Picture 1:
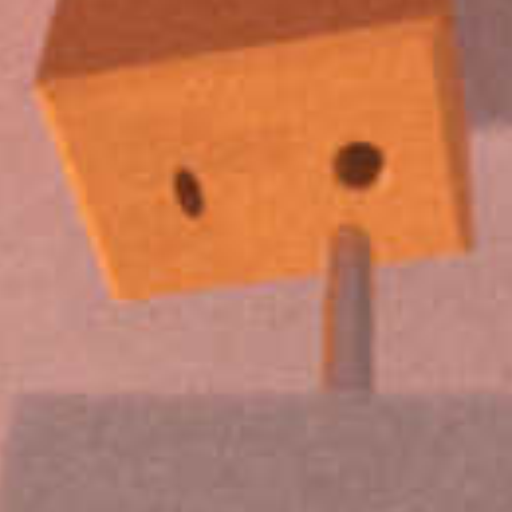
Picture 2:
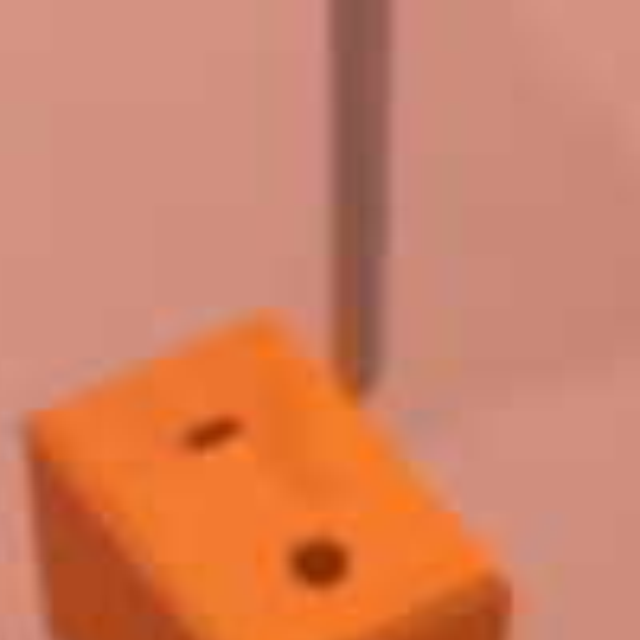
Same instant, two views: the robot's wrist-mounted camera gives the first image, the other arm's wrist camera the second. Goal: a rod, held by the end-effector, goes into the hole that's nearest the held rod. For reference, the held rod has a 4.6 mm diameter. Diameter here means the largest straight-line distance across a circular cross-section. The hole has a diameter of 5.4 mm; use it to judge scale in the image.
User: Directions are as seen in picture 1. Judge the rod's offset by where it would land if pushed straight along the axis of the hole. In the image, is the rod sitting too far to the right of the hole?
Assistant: No

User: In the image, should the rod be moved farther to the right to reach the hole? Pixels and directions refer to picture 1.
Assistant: Yes

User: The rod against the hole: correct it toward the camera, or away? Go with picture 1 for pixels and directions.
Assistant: away

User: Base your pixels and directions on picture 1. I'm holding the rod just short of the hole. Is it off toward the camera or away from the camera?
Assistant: It's off toward the camera.

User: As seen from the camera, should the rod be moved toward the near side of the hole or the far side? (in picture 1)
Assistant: far
